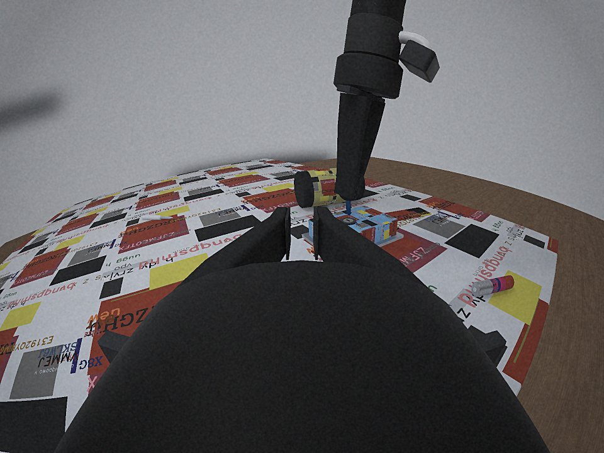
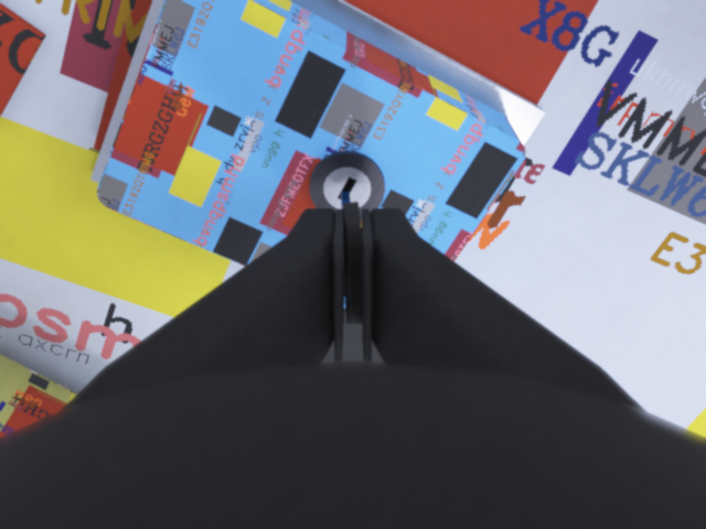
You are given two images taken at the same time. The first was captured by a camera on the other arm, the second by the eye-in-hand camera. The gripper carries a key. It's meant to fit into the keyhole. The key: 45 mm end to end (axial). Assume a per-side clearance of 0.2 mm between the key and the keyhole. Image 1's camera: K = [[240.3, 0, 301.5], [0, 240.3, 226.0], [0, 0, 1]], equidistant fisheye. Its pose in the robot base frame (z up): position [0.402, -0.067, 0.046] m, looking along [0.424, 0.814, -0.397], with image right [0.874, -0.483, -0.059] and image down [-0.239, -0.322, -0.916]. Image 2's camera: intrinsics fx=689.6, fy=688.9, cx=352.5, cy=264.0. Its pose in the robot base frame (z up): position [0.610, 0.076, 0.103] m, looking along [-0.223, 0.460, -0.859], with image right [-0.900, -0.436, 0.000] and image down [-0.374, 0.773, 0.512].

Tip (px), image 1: [349, 214]
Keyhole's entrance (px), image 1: [348, 220]
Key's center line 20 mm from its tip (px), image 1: [348, 199]
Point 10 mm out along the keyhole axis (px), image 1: [348, 212]
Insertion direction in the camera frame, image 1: [0.06, 0.92, 0.40]
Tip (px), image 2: [344, 196]
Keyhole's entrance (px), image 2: [347, 189]
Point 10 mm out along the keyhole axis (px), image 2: [346, 205]
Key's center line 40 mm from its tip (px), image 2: [354, 283]
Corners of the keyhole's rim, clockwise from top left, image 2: [349, 176], [357, 180], [345, 201], [337, 197]
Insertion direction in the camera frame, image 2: [0.00, -0.51, 0.86]
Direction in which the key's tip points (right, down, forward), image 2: [-0.06, -0.54, 0.84]
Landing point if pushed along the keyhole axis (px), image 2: [345, 185]
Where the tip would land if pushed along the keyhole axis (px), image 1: [349, 220]
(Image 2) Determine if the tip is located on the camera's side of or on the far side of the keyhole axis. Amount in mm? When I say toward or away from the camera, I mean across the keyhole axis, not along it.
Camera's side, 1 mm
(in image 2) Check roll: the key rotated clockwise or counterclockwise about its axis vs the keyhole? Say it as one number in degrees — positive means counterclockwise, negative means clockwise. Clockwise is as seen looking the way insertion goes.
27.3
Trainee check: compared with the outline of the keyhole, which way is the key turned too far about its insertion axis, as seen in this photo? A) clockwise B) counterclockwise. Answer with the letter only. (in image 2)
B
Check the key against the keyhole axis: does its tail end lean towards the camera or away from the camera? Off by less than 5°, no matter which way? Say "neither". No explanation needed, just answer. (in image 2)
neither
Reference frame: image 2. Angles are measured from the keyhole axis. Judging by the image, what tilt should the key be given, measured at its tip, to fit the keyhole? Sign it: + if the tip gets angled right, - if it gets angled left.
3.5°
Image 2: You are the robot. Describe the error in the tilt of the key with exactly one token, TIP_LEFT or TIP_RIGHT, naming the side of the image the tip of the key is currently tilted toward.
TIP_LEFT
